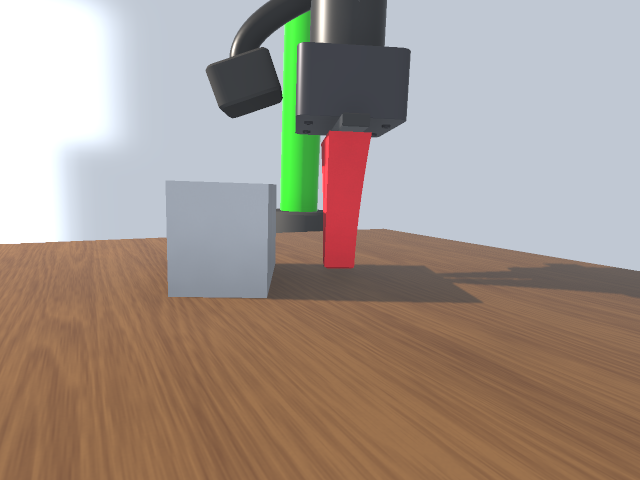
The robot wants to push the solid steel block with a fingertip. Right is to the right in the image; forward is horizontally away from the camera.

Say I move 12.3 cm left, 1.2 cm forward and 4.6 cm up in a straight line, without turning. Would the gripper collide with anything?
Yes
